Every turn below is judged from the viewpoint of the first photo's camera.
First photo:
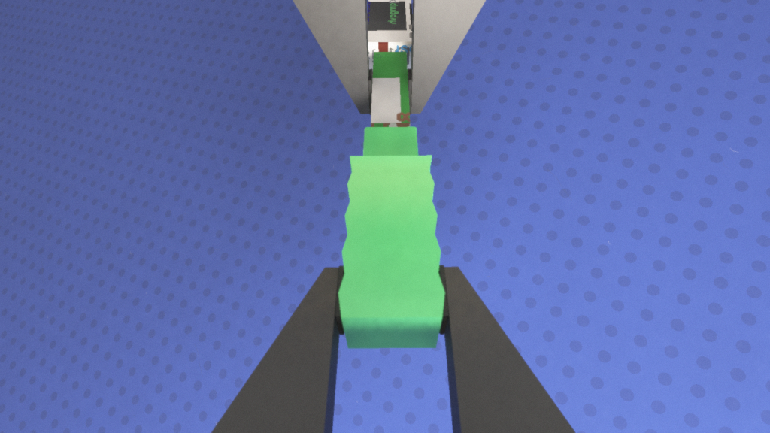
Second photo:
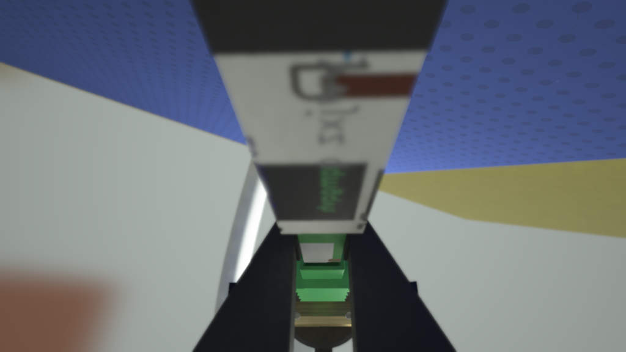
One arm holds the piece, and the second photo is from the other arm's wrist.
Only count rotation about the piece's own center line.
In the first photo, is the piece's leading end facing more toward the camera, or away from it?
Away

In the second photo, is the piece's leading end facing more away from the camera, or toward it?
Toward
